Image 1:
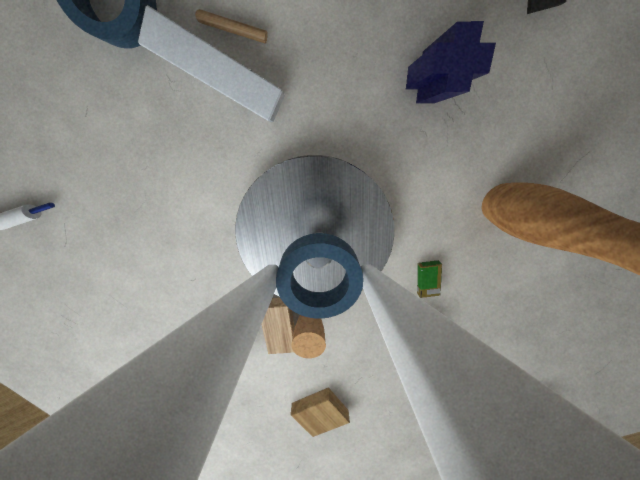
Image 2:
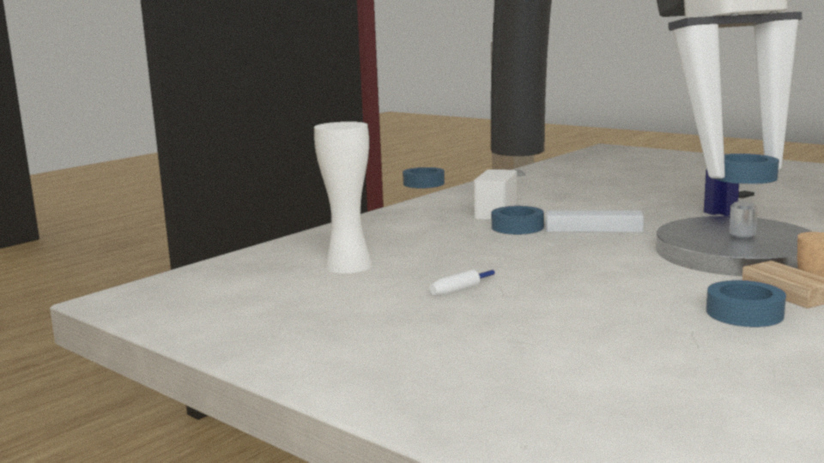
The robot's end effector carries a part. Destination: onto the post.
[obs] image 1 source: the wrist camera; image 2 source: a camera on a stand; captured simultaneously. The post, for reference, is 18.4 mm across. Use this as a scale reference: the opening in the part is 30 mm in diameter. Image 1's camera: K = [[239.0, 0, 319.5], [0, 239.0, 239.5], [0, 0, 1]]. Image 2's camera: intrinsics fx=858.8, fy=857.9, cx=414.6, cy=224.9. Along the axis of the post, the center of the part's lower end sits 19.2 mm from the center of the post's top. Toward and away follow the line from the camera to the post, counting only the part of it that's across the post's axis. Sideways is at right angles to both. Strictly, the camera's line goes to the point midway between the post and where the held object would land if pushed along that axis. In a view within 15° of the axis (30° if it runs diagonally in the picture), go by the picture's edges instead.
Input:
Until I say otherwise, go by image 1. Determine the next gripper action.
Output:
It's lined up and straight, so guide it straight on.
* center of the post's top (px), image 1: (318, 257)
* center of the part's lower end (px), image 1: (319, 269)
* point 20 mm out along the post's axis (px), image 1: (318, 273)
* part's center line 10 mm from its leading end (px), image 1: (319, 279)
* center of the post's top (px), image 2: (744, 203)
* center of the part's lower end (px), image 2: (744, 177)
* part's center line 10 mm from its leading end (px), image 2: (745, 164)
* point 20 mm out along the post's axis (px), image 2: (746, 177)
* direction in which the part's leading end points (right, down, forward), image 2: [0.02, 0.97, 0.25]
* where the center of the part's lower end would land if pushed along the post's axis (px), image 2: (743, 203)
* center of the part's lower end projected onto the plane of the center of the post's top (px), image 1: (319, 254)
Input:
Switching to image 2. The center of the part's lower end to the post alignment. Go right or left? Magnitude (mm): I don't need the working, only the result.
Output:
right, 0.9 mm
